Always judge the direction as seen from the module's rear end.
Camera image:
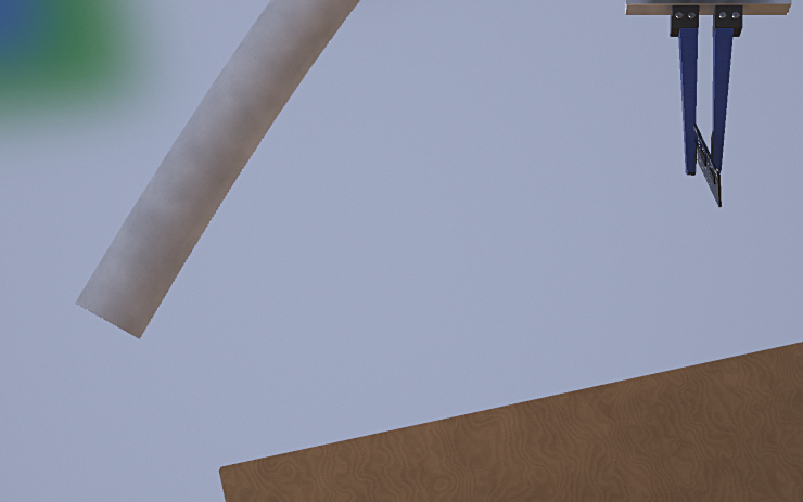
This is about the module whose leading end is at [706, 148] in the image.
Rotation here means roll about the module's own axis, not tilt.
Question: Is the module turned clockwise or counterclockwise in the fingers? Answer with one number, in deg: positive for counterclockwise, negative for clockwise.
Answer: -22
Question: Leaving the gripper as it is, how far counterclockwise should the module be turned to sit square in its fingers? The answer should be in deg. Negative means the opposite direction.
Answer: 22
